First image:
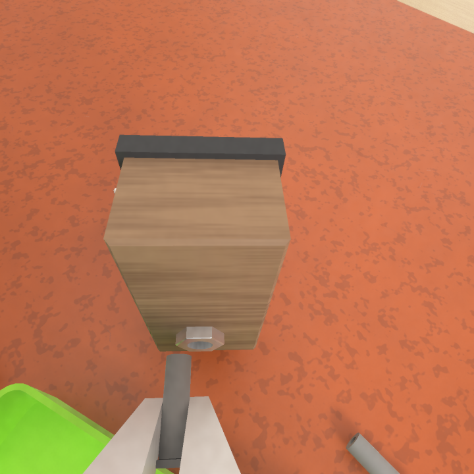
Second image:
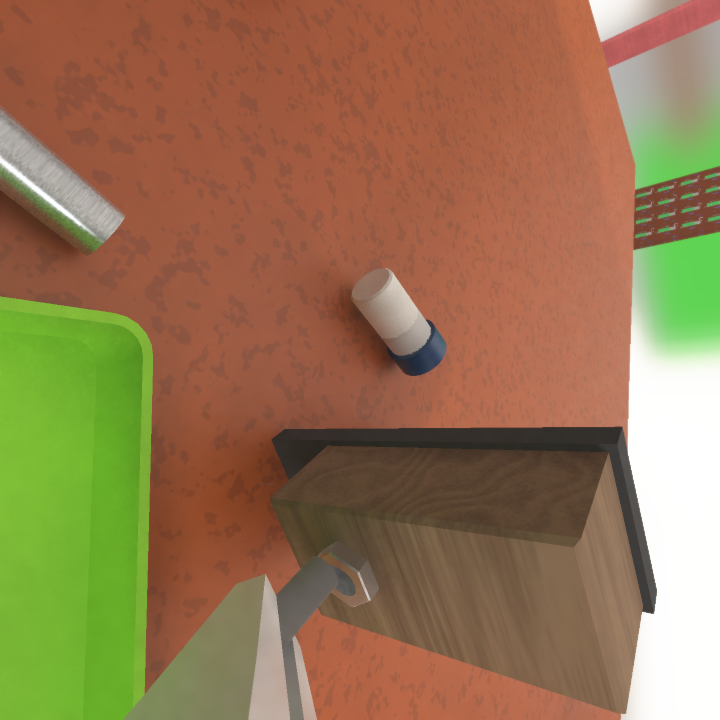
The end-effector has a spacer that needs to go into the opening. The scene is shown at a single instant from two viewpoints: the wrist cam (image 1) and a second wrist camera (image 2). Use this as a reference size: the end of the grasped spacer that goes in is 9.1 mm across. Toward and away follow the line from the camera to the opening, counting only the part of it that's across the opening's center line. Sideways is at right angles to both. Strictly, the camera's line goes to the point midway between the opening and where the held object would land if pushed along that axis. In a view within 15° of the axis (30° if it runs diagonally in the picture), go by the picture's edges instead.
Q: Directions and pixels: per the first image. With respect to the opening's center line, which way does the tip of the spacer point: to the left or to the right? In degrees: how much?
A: 0 degrees
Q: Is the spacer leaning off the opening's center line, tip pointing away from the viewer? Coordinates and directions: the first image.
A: No
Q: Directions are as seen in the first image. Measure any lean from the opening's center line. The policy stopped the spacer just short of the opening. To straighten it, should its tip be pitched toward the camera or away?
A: Its tip should be pitched away from the camera.
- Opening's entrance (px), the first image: [199, 345]
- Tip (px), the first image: [179, 356]
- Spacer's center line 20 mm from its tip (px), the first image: [175, 419]
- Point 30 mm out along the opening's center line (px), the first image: [197, 439]
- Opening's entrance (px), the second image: [340, 581]
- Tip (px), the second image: [324, 571]
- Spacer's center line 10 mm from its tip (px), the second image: [296, 602]
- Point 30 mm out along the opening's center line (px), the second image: [259, 684]
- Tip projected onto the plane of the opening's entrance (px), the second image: [334, 558]
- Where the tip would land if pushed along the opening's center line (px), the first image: [179, 344]
